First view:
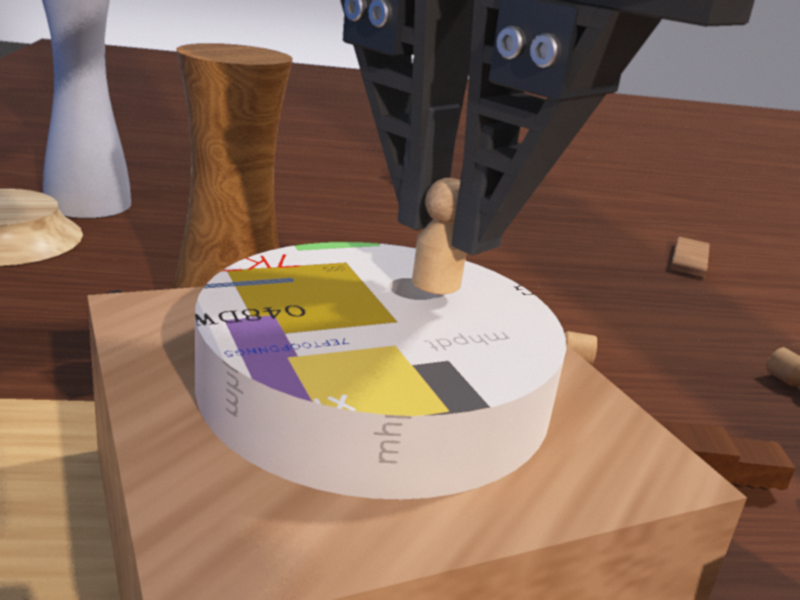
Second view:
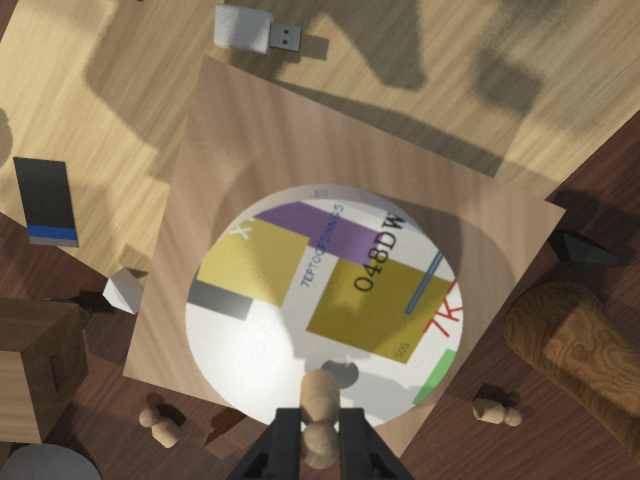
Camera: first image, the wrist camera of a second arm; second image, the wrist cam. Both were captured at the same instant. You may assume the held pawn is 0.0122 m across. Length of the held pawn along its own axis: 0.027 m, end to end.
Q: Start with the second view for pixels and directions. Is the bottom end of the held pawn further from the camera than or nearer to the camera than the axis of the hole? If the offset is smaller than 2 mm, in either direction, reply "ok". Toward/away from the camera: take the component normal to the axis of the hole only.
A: ok
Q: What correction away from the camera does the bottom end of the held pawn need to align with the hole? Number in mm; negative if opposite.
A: -0.4
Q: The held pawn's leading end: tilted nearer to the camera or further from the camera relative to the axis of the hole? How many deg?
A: Nearer, 1°
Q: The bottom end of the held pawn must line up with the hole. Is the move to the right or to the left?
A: Right
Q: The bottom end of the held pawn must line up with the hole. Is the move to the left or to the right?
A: Right
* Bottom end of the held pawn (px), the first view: (436, 284)
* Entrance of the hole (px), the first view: (414, 288)
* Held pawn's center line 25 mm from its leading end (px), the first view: (451, 186)
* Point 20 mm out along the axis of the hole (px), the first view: (424, 213)
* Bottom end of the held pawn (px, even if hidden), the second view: (320, 383)
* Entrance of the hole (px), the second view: (339, 373)
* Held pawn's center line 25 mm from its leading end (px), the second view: (319, 457)
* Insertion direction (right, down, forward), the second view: [0.00, -0.36, 0.93]
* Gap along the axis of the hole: 3.5 mm
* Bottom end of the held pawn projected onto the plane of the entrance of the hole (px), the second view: (320, 375)
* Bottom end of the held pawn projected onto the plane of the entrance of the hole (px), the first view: (434, 297)
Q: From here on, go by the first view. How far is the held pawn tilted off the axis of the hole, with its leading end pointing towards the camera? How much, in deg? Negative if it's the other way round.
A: +1
